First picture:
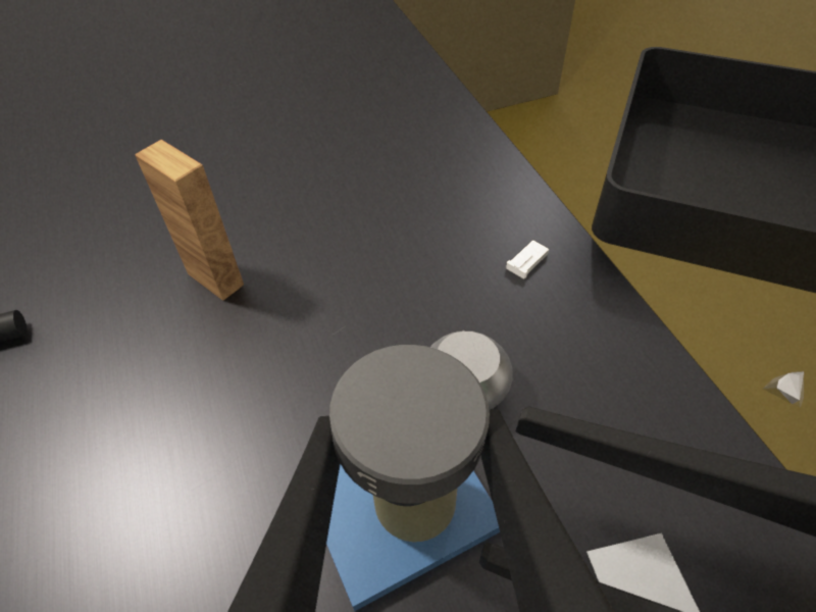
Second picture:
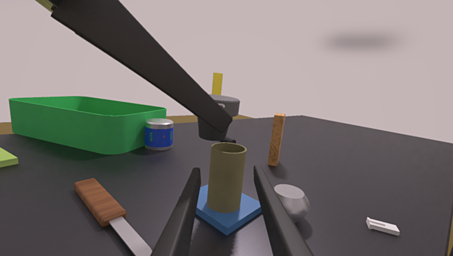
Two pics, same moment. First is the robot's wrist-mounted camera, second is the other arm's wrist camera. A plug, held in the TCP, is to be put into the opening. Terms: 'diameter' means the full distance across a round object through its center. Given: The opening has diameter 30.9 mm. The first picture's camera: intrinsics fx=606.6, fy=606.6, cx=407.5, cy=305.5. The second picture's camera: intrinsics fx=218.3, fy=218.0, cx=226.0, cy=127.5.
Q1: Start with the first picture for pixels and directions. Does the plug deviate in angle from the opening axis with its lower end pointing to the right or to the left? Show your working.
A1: Lower end at [406, 467]
30 mm back along its center line: [409, 419]
If it were straight, that would be at [404, 420]
The difference has a component of 5.1 px to the right
At about 3.65 px/mm, that's 5.1 / 3.65 = 1.4 mm
Its top leans asin(1.4 / 30) = 3° that way, so its lower end points to the left
=> Left
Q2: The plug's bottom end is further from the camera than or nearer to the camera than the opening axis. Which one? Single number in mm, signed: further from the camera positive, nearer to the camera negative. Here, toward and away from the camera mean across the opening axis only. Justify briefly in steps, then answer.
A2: The first picture: lower end at [406, 467], opening at [413, 433]
The second picture: lower end at [212, 136], opening at [228, 147]
Let g be the gap along the axis, d the offset away from the first picture's camera, and s the offset to the right in the first picture
s ≈ -2.6 mm
In the first picture it looks -10.4 mm out along the axis: 0.46 g + 0.89 d + 0.01 s = -10.4
In the second picture it looks 8.3 mm out along the axis: 0.96 g + 0.12 d - 0.26 s = 8.3
Solving: g = 10.0 mm, d = -16.8 mm
=> -16.8
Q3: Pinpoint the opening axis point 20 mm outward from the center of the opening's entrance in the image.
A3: [412, 404]
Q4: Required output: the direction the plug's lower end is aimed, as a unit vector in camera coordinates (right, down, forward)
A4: [-0.03, 0.64, 0.77]
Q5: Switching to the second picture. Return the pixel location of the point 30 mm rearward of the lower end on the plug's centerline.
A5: [215, 104]
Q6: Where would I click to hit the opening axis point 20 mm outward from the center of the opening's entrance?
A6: [230, 127]
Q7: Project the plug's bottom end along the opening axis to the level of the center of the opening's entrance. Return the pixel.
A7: [211, 147]
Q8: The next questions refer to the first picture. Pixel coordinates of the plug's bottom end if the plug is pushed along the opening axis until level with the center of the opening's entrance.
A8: [407, 481]
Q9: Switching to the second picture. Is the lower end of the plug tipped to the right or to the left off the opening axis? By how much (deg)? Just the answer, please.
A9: Left, 1 deg
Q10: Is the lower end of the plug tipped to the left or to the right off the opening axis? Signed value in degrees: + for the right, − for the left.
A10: -1
